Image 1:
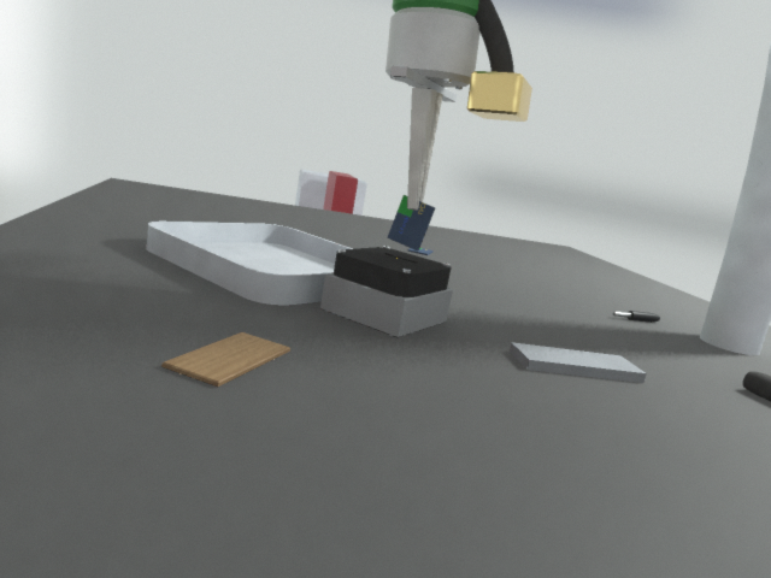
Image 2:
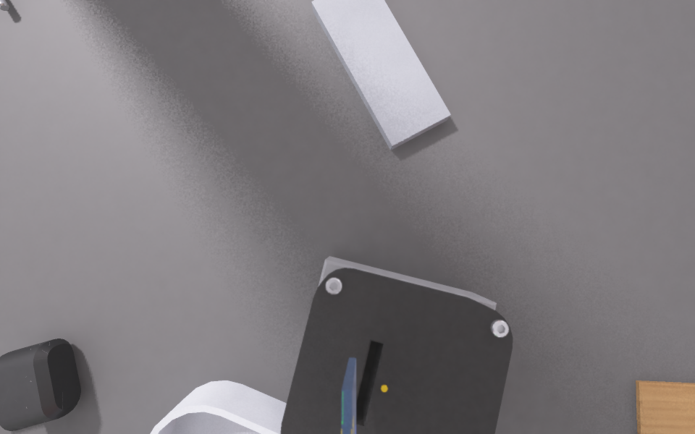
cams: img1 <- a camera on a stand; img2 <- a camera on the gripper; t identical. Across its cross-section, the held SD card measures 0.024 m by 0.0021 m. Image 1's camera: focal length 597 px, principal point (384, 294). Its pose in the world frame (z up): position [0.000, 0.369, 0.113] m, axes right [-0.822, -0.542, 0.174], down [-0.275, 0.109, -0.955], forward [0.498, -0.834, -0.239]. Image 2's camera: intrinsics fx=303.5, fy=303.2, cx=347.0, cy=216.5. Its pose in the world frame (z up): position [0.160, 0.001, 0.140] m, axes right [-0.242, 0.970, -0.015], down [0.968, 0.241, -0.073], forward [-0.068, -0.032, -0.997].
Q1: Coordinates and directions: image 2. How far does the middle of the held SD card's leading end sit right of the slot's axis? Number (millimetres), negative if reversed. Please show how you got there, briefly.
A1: Leading end at (352, 403), slot at (367, 383)
Gap along the axis ≈ 8.7 mm
Pushed straight in, it lands at (352, 388)
Its miss has a component of 15.4 px left
Scale that way ≈ 3.18 px/mm
Offset = 15.4 / 3.18 = 4.8 mm
Answer: -4.8
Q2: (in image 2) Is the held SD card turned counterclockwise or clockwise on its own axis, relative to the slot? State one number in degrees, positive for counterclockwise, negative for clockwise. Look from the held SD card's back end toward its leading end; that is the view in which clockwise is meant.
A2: +14
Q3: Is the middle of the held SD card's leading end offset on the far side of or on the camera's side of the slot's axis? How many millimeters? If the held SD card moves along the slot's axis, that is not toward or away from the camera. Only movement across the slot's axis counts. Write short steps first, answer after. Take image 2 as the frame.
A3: Image 2: leading end at (352, 403), slot at (367, 383)
Image 1: leading end at (402, 244), slot at (400, 257)
Let g be the gap along the axis, d the offset away from image 2's camera, and s the offset to the right in image 2
s ≈ -4.9 mm
In image 2 it looks 4.5 mm out along the axis: 0.42 g + 0.91 d + 0.05 s = 4.5
In image 1 it looks 9.4 mm out along the axis: 0.98 g + 0.04 d - 0.17 s = 9.4
Solving: g = 8.7 mm, d = 1.2 mm
Answer: Far side, 1.2 mm
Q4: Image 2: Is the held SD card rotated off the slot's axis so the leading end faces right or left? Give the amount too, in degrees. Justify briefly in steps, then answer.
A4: Leading end at (352, 403)
10 mm back along its center line: (351, 416)
If it were straight, that would be at (352, 424)
The difference has a component of 1.1 px left
At about 3.94 px/mm, that's 1.1 / 3.94 = 0.3 mm
Its back end leans asin(0.3 / 10) = 2° that way, so its leading end points right
Answer: Right, 2 deg
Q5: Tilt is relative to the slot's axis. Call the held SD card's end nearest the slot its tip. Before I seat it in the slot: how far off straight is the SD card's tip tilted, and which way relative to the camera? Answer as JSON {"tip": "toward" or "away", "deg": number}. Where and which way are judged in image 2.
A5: {"tip": "away", "deg": 10}
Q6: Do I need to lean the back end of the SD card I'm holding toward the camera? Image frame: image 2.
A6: No.
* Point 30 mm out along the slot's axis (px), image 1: (408, 214)
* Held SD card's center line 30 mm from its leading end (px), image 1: (418, 203)
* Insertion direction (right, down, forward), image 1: [-0.17, 0.96, 0.24]
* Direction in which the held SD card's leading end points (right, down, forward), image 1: [-0.35, 0.90, 0.25]
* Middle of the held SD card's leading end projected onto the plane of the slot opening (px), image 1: (400, 256)
